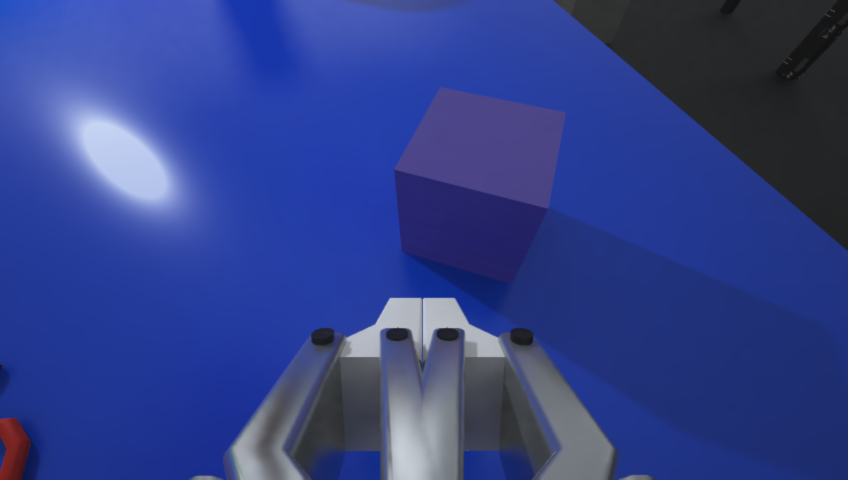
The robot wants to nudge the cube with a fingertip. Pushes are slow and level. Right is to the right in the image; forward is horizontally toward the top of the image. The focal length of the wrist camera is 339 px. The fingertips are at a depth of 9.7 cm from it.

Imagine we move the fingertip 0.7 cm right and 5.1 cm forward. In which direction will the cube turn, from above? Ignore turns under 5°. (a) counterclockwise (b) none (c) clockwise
c

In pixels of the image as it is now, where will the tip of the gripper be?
[440, 198]
